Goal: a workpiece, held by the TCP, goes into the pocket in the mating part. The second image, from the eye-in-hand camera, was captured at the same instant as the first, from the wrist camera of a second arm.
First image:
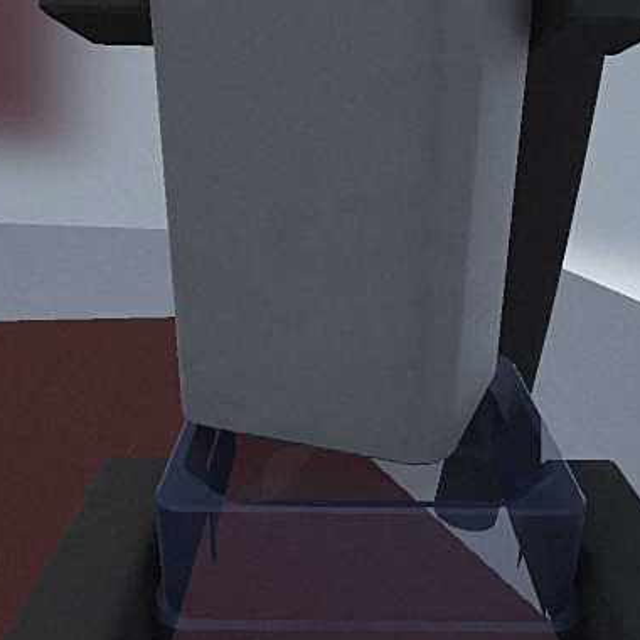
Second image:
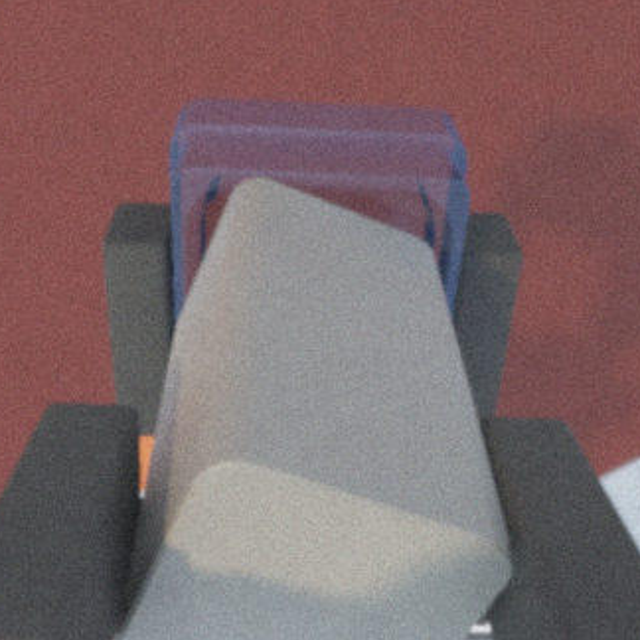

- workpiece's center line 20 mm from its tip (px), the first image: (352, 211)
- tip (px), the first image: (349, 390)
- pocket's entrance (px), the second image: (314, 304)
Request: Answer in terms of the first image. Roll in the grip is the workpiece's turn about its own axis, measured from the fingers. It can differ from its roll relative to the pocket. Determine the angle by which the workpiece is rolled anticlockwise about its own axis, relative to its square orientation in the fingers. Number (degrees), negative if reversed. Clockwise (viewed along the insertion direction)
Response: -21
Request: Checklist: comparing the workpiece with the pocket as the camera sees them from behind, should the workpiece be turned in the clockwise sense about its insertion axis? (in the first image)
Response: No
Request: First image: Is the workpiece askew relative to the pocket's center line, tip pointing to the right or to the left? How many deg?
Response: 0°
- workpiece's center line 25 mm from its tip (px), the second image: (303, 406)
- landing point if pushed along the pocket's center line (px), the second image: (301, 290)
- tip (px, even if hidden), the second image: (302, 296)
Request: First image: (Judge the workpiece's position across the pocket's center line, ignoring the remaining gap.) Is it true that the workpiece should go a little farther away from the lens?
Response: No
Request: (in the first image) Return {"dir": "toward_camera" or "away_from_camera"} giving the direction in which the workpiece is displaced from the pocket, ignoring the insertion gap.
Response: {"dir": "away_from_camera"}
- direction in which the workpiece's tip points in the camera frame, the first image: [-0.02, 0.91, 0.42]
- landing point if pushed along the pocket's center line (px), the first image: (349, 404)
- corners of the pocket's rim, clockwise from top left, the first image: (238, 358), (487, 361), (545, 490), (195, 486)
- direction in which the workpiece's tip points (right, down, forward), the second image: [-0.01, -0.55, 0.83]
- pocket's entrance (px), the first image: (366, 413)
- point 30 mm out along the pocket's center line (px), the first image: (374, 129)
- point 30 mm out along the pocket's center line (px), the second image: (319, 440)
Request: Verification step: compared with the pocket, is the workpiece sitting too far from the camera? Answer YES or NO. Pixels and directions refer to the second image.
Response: NO
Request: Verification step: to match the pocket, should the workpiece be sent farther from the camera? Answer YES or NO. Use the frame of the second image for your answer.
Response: YES
